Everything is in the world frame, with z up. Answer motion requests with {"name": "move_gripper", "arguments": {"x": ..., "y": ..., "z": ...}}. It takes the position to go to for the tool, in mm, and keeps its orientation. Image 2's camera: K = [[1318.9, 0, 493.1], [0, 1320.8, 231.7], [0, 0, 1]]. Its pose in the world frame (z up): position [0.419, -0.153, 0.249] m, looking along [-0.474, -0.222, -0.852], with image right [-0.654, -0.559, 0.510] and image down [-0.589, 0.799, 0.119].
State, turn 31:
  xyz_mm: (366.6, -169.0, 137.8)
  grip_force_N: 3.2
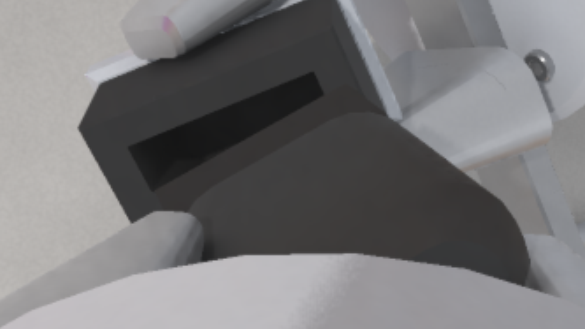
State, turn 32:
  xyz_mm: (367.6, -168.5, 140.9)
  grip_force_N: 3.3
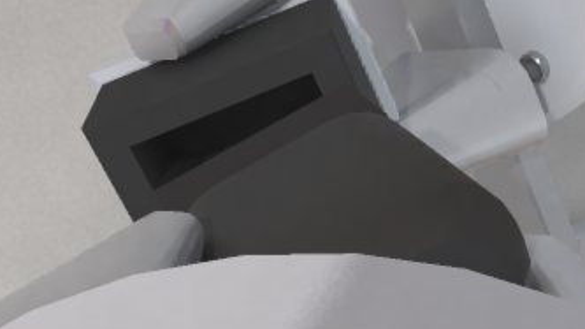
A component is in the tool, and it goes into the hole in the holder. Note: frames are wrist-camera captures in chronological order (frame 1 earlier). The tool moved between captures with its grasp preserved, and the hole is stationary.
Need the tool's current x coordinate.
367.6 mm

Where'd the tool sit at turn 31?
(366.6, -169.0, 137.8)
